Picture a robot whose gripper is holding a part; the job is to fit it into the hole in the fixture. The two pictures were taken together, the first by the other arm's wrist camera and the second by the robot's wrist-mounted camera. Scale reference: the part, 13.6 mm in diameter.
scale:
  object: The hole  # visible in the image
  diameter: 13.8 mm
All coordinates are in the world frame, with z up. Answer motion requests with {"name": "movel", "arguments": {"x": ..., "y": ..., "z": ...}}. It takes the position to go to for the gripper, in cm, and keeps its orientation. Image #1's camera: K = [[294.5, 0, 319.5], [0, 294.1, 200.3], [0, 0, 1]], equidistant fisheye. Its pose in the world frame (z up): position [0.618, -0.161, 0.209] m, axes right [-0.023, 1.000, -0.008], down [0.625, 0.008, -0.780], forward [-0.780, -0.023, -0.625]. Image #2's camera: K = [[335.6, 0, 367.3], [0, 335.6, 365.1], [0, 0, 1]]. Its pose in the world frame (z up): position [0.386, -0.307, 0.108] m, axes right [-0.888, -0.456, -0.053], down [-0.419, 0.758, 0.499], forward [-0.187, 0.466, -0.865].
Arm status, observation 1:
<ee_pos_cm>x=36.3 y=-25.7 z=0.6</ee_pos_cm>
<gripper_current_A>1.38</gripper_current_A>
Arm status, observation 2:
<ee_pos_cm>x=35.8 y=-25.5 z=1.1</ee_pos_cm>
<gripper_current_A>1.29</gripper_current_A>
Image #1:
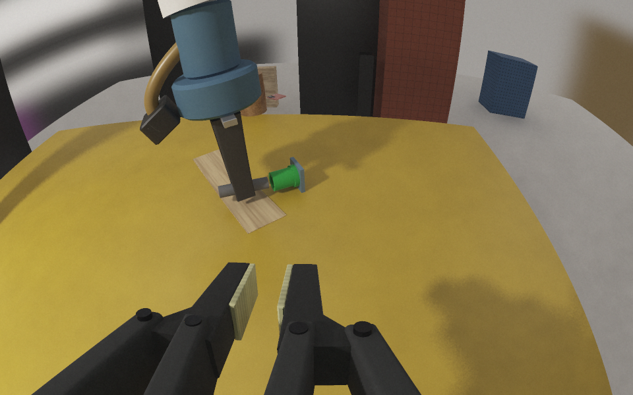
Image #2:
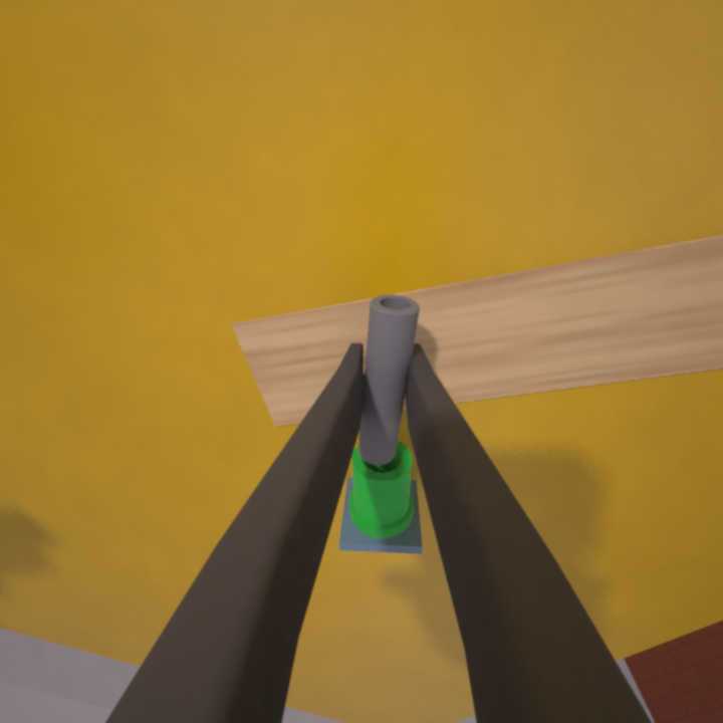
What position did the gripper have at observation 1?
x=36.3 y=-25.7 z=0.6
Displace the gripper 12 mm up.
{"name": "movel", "arguments": {"x": 35.8, "y": -25.5, "z": 2.3}}
